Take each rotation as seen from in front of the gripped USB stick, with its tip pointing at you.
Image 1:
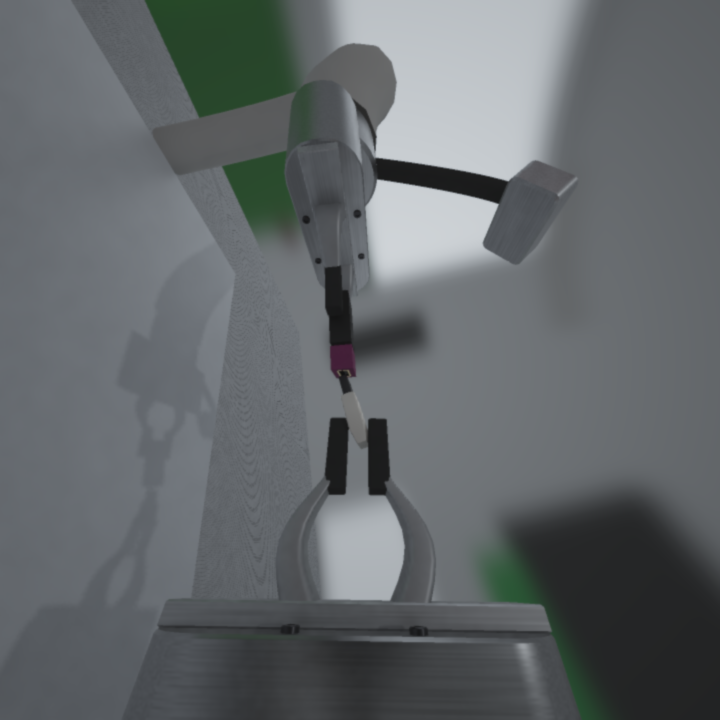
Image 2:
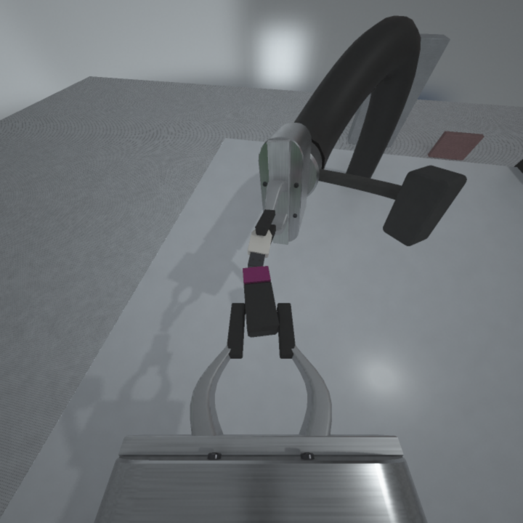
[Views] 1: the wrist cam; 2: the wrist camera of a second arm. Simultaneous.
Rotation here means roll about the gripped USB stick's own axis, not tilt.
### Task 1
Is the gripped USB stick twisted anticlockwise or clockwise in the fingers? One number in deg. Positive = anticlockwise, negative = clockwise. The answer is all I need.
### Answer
-11.2
